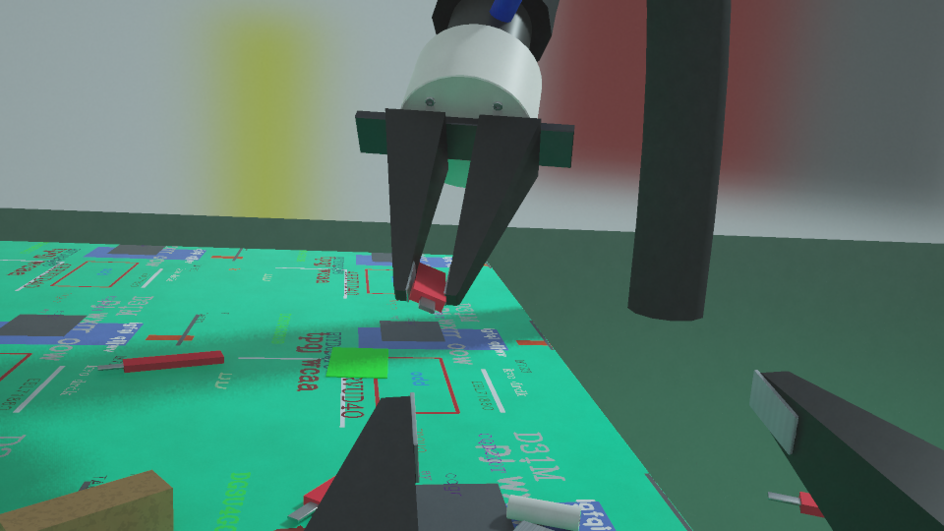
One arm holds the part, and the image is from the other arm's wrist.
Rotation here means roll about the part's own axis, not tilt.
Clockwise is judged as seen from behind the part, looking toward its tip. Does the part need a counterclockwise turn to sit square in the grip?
No
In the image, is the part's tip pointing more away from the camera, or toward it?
Toward
